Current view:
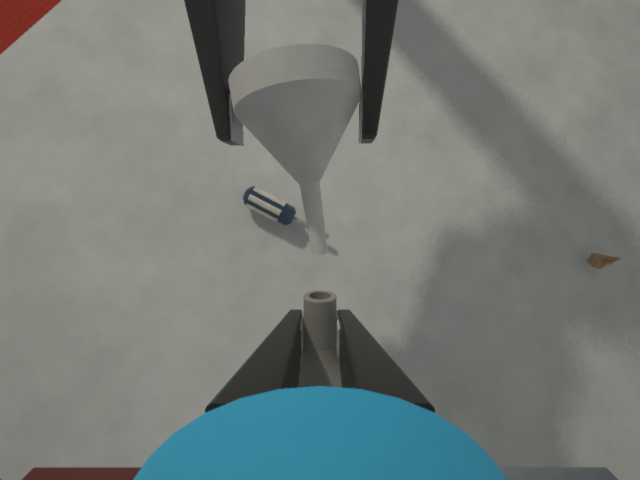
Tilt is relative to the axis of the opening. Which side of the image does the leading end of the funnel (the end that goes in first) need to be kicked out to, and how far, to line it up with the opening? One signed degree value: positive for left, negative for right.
8.3°
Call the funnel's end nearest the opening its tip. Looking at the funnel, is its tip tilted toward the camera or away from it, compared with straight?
toward
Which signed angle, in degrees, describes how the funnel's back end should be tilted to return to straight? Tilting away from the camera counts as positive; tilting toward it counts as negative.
-1.9°
